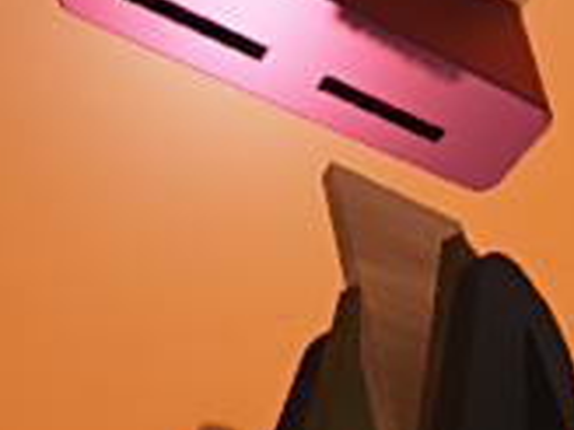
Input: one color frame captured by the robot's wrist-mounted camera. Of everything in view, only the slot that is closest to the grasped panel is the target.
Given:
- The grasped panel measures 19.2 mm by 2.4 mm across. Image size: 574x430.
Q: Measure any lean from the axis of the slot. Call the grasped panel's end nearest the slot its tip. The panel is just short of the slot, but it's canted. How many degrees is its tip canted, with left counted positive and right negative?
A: +7°
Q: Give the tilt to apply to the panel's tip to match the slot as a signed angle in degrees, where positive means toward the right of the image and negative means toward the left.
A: +7°
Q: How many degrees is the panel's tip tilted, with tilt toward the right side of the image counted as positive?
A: -7°
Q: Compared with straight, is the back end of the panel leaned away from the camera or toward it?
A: Toward the camera
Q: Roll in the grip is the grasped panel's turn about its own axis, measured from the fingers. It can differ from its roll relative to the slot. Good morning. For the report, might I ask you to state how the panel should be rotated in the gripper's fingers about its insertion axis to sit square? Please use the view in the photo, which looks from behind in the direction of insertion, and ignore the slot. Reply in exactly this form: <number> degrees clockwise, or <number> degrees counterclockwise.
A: 21 degrees clockwise
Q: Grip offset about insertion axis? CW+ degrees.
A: -21°
